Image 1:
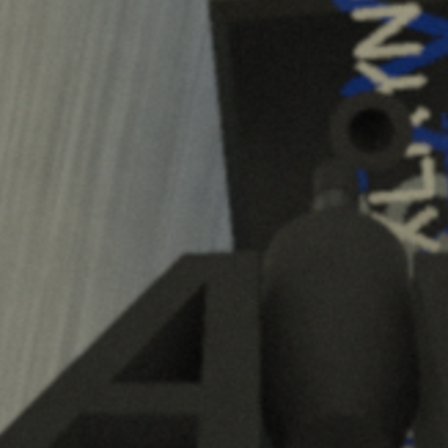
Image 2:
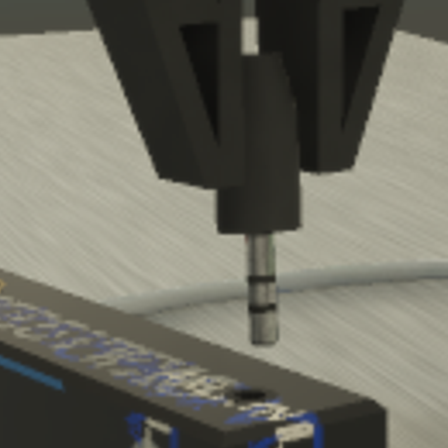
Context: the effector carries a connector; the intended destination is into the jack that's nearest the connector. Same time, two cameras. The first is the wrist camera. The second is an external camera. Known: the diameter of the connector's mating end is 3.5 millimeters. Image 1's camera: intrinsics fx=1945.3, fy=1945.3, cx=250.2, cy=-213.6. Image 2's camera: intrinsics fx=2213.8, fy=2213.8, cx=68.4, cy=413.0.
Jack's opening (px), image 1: [371, 130]
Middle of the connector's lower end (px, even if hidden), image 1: [336, 176]
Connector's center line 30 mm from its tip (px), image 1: [337, 412]
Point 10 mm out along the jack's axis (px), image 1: [379, 177]
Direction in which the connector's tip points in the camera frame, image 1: [0.04, -0.29, 0.96]
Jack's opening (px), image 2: [250, 395]
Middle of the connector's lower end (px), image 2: [264, 345]
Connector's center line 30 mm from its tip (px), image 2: [253, 95]
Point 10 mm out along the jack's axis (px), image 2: [249, 315]
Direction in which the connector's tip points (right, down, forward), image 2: [0.06, 0.99, 0.16]
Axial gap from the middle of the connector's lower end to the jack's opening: 5.4 mm
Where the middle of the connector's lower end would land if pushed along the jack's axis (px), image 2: [265, 388]
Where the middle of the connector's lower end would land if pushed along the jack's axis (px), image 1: [333, 150]
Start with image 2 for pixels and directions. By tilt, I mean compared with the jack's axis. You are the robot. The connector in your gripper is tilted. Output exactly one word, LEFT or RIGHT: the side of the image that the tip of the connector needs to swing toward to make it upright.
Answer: LEFT
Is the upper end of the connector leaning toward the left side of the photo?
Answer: Yes
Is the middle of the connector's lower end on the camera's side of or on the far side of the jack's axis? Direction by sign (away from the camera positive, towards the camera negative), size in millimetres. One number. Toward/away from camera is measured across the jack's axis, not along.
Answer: 3.0
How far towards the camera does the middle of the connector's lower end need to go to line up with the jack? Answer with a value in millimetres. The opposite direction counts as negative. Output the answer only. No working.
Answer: 3.0
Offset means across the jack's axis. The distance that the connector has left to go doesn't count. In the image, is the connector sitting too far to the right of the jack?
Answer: Yes
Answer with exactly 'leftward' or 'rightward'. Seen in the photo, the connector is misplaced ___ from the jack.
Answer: rightward
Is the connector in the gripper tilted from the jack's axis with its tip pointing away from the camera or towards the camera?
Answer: Towards
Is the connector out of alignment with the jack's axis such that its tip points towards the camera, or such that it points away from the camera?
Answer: Towards
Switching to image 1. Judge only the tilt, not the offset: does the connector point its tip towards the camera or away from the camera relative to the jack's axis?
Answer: Towards
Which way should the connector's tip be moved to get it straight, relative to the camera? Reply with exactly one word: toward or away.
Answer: away
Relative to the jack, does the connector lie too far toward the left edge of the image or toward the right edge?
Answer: It lies too far toward the left edge.
